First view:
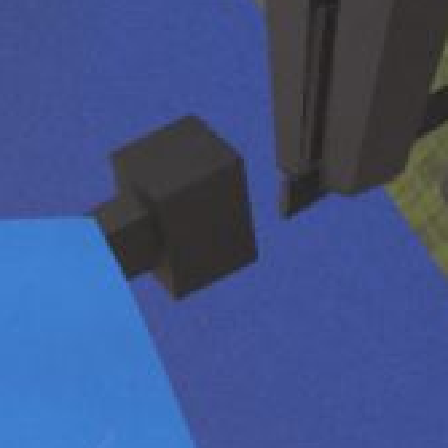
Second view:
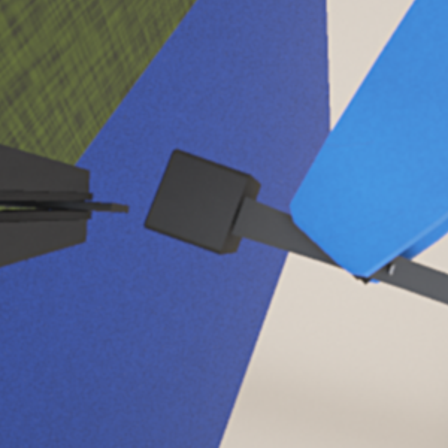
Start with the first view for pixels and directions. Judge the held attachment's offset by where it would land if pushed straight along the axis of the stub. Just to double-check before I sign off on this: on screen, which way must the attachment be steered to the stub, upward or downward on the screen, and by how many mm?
Downward, 5.7 mm
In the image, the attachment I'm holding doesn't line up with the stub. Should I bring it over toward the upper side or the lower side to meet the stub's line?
lower
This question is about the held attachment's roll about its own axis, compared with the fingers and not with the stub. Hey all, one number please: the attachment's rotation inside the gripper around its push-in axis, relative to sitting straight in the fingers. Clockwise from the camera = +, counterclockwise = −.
-4°
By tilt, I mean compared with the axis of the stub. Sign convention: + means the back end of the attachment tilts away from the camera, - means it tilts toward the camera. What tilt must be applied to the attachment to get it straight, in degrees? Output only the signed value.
-19
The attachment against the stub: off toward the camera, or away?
toward the camera
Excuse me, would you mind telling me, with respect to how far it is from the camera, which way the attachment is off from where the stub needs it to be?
Too near the camera
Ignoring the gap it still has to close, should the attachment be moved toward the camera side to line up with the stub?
No
